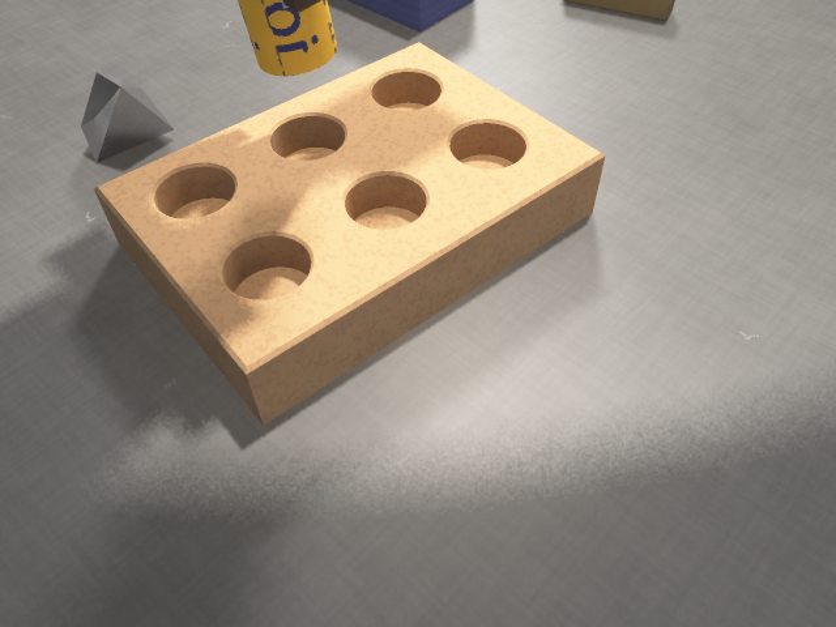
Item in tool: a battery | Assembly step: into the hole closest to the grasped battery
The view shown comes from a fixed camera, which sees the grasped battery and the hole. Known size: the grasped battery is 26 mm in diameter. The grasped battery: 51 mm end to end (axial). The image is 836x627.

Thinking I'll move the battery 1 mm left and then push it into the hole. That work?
No. Tilt the battery's top 6° right and 3° towards the camera, pivoting on its leading end. Then make that move, and guide it straight in.
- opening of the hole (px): [307, 135]
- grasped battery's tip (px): [298, 55]
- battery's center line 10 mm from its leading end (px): [289, 25]
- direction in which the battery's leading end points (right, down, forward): [0.14, 0.66, 0.74]
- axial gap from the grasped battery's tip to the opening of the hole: 31 mm
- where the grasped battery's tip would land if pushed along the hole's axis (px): [310, 135]
